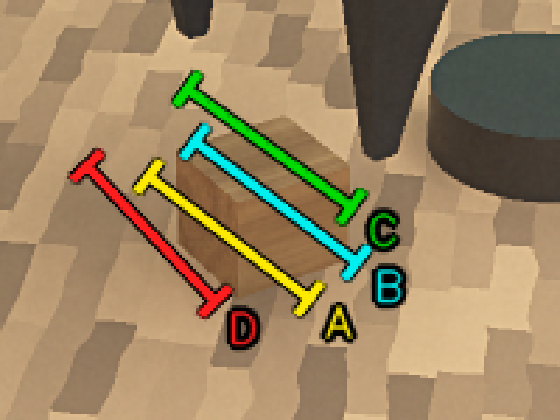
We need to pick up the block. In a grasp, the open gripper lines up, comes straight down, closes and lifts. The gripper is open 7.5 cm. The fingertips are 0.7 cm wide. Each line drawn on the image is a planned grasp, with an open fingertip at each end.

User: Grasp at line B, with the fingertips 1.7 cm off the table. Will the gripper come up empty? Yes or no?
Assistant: No
